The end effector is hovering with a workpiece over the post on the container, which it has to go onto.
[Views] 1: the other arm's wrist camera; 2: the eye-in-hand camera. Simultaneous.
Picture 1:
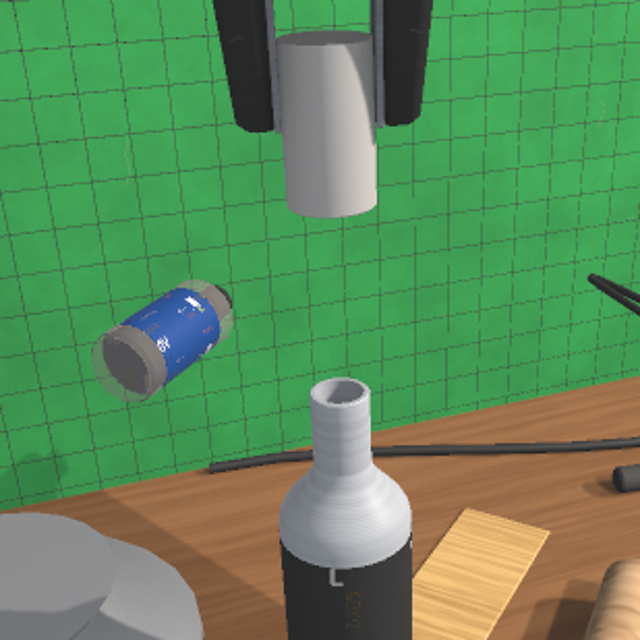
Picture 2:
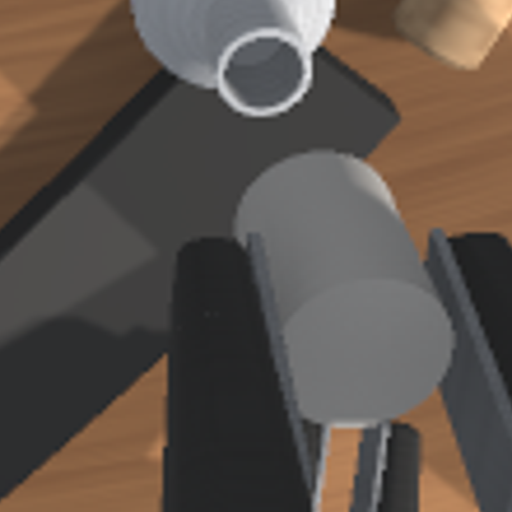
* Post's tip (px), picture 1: (339, 391)
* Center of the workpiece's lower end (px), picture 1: (331, 204)
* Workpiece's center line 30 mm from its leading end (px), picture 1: (324, 44)
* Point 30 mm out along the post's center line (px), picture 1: (333, 261)
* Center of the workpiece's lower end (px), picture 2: (313, 219)
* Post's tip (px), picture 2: (264, 73)
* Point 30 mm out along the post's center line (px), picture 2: (297, 162)
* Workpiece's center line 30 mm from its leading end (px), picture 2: (361, 348)
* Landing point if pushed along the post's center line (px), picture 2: (263, 83)
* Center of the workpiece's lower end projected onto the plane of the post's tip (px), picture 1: (340, 394)

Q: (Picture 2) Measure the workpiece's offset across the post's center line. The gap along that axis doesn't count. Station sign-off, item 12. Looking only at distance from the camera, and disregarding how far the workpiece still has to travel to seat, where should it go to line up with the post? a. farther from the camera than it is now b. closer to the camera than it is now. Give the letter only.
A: b

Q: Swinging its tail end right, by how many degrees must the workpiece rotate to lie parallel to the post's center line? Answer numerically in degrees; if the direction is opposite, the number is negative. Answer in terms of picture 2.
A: 0
